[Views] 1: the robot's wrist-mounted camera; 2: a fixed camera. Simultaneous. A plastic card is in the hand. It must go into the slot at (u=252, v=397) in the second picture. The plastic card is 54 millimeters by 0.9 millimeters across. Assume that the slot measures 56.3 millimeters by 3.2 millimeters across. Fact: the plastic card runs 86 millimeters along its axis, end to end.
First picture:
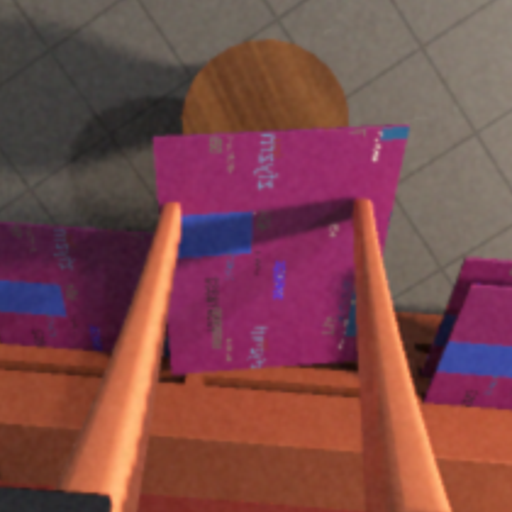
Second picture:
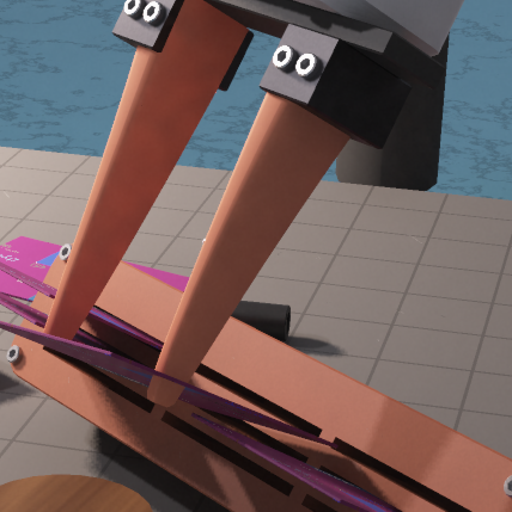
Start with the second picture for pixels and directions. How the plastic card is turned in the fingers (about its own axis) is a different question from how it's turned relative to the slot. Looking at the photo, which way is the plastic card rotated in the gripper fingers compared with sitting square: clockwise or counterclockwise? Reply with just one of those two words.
counterclockwise
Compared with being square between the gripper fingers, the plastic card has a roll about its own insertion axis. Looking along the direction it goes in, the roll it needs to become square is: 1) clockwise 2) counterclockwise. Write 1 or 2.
1
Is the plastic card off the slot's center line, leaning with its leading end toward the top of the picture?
yes
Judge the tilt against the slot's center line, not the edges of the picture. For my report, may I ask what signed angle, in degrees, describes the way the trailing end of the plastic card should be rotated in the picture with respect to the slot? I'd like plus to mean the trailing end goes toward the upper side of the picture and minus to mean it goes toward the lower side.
+1.8°
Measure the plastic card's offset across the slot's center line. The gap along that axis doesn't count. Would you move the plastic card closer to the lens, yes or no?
No
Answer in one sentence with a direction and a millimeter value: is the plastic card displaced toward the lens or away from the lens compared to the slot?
It is displaced 10.2 mm toward the lens.
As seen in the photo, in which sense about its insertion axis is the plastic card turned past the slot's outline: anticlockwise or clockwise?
anticlockwise
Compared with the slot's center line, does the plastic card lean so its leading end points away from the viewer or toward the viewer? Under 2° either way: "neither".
neither
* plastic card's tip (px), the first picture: (267, 366)
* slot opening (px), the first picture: (302, 388)
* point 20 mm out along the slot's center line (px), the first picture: (310, 348)
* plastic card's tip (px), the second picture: (263, 424)
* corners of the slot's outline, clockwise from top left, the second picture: (192, 358), (322, 429), (317, 440), (187, 368)
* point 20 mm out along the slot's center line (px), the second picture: (204, 375)
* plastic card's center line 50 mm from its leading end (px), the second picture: (138, 374)
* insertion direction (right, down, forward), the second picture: [0.64, 0.36, 0.67]
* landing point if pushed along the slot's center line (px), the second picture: (268, 427)
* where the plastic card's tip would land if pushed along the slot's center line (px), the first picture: (266, 370)
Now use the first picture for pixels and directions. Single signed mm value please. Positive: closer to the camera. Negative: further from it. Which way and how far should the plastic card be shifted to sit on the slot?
3.6
